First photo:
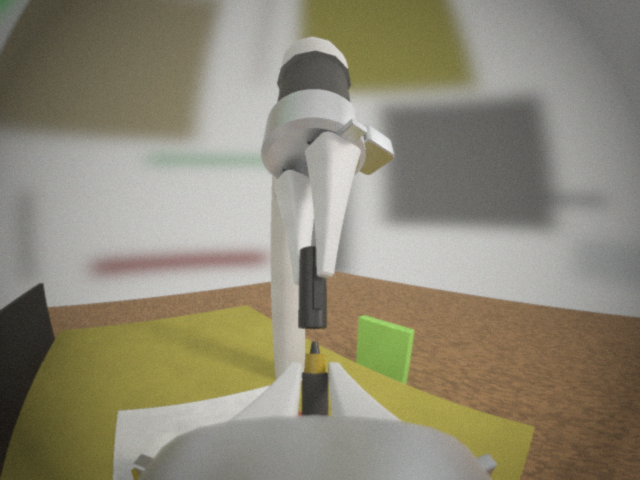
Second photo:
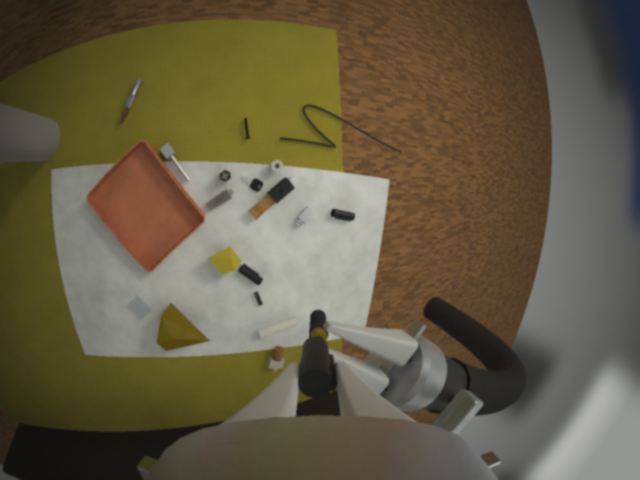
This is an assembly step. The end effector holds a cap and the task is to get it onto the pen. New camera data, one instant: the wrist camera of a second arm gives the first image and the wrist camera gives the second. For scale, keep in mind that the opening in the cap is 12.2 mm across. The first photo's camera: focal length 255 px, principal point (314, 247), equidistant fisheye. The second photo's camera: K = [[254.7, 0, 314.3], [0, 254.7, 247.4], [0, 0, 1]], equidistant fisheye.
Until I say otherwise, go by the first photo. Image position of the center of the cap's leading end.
(312, 328)
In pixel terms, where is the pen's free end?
(314, 341)
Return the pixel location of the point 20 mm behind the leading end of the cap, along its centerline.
(312, 292)
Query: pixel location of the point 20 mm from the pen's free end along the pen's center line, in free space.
(314, 305)
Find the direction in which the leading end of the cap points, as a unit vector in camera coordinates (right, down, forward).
[0.00, 0.92, -0.39]
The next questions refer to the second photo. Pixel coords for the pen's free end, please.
(318, 343)
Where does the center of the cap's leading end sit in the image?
(315, 347)
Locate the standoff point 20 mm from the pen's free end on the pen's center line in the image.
(319, 355)
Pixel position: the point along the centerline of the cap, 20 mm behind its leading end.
(315, 361)
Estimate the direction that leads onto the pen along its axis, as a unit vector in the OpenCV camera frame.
[0.00, 0.00, 1.00]
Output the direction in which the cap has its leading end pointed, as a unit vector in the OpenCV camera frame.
[0.00, 0.00, 1.00]
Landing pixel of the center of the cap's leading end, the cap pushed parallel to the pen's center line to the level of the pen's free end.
(315, 343)
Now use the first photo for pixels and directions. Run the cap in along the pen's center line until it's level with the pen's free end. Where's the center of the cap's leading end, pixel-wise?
(312, 341)
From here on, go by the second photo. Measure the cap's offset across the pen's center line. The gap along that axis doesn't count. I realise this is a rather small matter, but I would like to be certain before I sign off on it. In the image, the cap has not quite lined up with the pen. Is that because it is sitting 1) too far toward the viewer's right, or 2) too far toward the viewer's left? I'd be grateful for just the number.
2
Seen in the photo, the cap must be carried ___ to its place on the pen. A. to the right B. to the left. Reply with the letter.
A
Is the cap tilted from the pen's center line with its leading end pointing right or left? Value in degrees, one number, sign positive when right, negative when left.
0
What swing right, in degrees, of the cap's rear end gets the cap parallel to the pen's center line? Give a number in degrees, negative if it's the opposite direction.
0
